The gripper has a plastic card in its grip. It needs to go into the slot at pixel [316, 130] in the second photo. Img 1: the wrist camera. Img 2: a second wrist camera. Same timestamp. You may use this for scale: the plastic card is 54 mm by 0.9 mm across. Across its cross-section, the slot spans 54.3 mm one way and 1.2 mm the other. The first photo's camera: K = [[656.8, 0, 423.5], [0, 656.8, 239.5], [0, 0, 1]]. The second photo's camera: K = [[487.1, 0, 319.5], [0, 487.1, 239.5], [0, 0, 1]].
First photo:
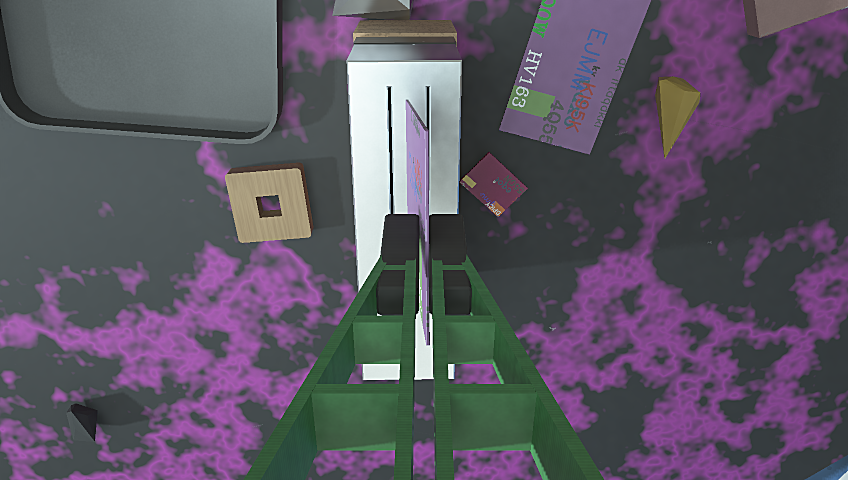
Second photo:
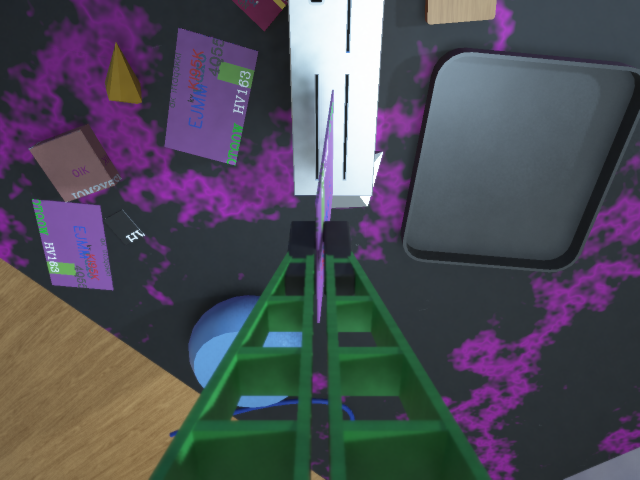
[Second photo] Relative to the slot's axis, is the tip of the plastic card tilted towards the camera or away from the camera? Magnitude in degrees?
towards, 8°
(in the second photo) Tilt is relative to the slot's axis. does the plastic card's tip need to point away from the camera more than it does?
yes
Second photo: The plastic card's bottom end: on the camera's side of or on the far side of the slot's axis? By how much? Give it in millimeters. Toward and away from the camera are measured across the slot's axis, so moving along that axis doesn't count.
camera's side, 0.3 mm
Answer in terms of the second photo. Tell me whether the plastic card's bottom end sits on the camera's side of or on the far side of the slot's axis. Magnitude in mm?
camera's side, 0.3 mm
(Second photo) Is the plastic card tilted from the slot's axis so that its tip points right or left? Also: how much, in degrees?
right, 3°
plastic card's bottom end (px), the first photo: (407, 174)
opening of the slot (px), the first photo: (427, 156)
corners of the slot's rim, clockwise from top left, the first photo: (426, 90), (429, 90), (429, 217), (426, 217)
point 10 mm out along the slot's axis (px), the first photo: (428, 164)
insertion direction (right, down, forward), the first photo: [-0.02, -0.42, 0.91]
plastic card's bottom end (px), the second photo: (332, 144)
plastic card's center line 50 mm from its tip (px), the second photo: (325, 207)
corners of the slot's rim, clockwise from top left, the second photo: (315, 77), (318, 77), (318, 177), (316, 177)
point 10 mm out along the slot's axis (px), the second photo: (316, 136)
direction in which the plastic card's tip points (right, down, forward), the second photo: [0.08, -0.64, 0.77]
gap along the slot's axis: 21.2 mm
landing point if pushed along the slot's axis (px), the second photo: (332, 130)
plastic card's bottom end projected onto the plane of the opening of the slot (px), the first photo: (408, 156)
